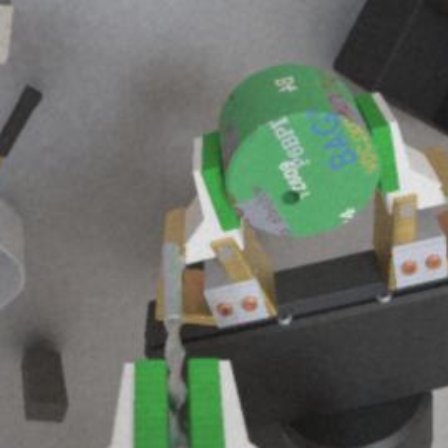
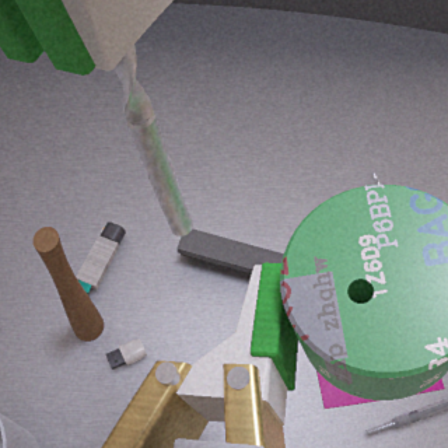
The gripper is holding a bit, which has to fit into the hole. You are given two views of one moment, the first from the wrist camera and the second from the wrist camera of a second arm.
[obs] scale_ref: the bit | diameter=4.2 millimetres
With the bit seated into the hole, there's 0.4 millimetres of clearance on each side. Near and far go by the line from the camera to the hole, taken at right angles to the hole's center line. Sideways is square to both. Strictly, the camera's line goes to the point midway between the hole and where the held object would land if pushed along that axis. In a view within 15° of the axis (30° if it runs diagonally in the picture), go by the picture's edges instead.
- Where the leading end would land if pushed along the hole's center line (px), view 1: (169, 213)
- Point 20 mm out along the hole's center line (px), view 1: (303, 250)
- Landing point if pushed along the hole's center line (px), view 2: (203, 259)

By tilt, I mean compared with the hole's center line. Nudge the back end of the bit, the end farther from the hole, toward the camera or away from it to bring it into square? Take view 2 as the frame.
Toward the camera

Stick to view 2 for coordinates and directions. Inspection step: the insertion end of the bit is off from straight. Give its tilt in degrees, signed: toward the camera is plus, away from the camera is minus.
4°

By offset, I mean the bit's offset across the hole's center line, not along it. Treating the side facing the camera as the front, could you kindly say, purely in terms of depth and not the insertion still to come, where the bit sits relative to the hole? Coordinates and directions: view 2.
Behind it

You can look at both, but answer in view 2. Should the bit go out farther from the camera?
No
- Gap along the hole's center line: 13 mm
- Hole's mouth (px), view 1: (290, 197)
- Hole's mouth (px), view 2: (360, 291)

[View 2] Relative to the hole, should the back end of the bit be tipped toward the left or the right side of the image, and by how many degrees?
Toward the left side, 5 degrees

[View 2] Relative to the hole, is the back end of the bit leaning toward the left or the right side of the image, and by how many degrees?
Toward the right side, 5 degrees
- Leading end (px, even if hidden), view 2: (182, 227)
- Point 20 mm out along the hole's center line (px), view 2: (359, 242)
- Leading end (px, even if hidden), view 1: (170, 248)
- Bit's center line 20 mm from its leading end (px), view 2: (151, 149)
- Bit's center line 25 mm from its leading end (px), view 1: (173, 318)

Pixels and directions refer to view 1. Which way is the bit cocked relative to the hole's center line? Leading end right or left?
Left

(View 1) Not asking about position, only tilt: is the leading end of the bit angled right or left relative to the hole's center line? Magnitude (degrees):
2° left
